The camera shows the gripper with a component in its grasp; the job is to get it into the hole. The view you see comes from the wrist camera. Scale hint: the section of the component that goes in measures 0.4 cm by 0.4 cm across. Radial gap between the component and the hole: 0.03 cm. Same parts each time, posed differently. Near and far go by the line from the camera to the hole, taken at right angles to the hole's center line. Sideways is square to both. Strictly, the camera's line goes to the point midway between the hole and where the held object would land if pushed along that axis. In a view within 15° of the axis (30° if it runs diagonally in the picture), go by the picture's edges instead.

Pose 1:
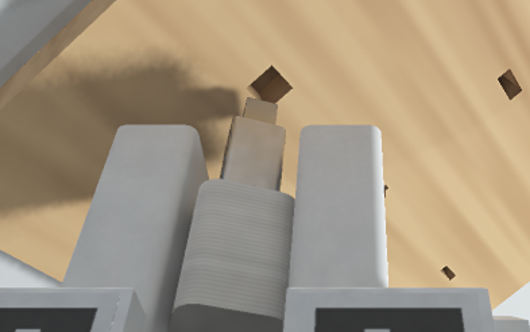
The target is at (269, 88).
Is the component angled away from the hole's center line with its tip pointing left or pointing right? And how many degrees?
right, 22.9 degrees

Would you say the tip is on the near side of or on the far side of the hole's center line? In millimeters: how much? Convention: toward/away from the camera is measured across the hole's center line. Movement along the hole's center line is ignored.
far side, 1 mm

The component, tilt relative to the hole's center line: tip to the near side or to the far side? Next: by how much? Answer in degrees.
near side, 3.2 degrees

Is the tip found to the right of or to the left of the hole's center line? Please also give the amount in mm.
left, 3 mm

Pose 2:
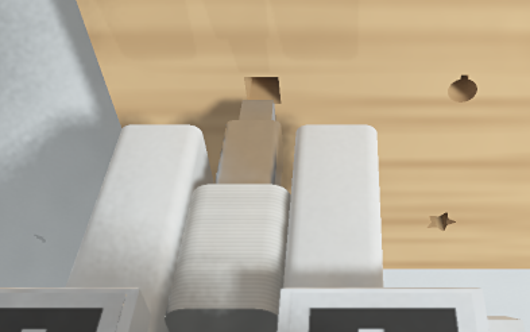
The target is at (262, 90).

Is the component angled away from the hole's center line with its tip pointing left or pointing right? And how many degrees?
0.0 degrees

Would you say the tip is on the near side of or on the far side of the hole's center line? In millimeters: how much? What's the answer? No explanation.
0 mm

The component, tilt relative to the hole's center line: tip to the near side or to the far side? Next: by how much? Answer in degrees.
0.0 degrees

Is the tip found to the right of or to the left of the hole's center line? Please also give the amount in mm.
0 mm

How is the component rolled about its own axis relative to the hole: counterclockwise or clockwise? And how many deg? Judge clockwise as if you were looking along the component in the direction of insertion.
0.0 degrees

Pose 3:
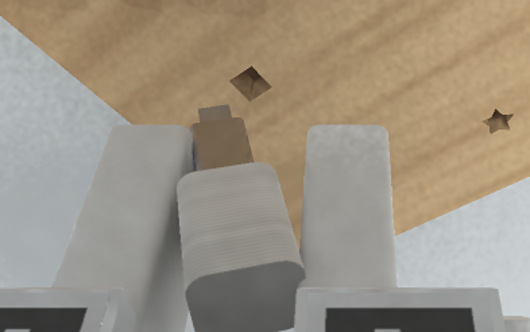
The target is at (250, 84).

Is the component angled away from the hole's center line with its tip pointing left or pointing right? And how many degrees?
left, 13.4 degrees

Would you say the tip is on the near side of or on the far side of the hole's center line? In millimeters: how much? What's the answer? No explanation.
near side, 2 mm

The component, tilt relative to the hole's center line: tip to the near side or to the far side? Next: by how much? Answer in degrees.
far side, 11.1 degrees

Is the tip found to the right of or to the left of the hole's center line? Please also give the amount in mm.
left, 3 mm

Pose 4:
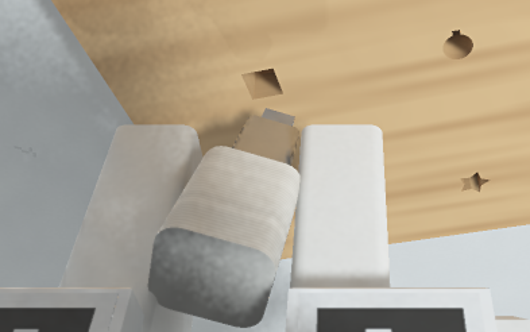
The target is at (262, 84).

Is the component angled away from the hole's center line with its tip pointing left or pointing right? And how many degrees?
right, 8.4 degrees

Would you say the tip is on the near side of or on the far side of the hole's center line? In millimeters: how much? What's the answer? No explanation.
far side, 1 mm

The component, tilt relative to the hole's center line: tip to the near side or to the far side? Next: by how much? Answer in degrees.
far side, 17.1 degrees

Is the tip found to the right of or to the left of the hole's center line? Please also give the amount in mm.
right, 3 mm

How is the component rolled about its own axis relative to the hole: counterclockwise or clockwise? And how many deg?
clockwise, 28.0 degrees

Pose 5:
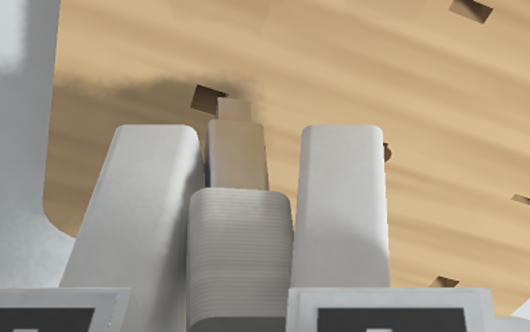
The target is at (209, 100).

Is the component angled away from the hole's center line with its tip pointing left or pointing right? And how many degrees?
left, 9.3 degrees

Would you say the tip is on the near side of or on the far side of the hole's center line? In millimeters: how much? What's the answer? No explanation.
near side, 6 mm

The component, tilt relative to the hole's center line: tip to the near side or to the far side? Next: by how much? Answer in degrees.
near side, 0.4 degrees

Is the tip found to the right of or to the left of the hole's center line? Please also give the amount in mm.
right, 3 mm

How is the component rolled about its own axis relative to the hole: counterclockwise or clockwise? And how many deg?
counterclockwise, 7.7 degrees

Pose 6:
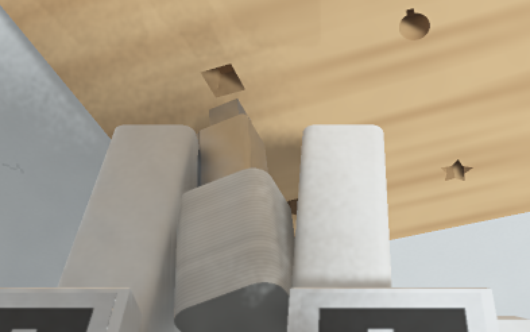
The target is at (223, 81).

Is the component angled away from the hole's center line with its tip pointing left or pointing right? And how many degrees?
left, 8.1 degrees

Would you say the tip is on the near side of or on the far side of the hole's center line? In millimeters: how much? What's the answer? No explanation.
0 mm

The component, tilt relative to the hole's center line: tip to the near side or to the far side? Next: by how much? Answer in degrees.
far side, 6.2 degrees

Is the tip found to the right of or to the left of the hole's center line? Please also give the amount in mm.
right, 2 mm

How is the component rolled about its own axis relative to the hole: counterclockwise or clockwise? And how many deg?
counterclockwise, 0.8 degrees

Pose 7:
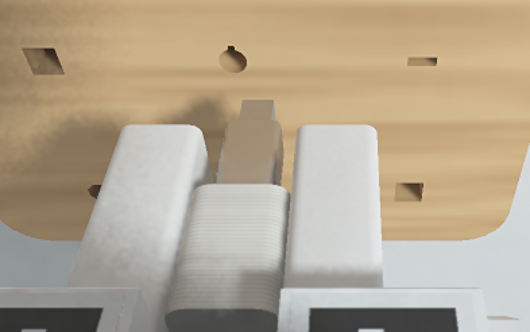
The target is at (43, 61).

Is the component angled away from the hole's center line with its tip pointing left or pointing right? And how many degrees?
0.0 degrees

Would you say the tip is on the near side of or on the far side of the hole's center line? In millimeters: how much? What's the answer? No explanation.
near side, 15 mm

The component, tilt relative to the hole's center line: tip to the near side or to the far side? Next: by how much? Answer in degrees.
0.0 degrees

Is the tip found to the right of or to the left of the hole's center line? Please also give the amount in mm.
right, 28 mm

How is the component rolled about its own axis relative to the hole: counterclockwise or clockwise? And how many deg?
0.0 degrees

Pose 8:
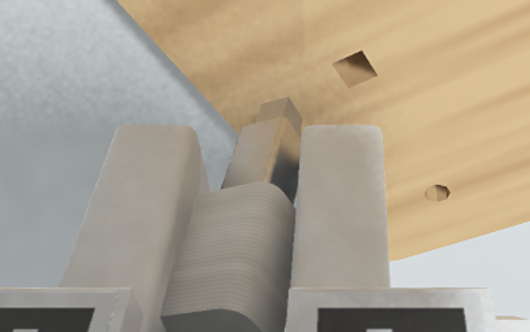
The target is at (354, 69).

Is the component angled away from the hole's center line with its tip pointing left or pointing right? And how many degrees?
right, 5.1 degrees

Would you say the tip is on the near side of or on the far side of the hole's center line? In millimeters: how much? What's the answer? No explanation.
far side, 3 mm

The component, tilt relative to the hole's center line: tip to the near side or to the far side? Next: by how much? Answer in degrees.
near side, 1.8 degrees

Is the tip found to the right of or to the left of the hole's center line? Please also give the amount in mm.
left, 9 mm

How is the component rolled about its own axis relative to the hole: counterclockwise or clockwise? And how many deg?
clockwise, 5.3 degrees
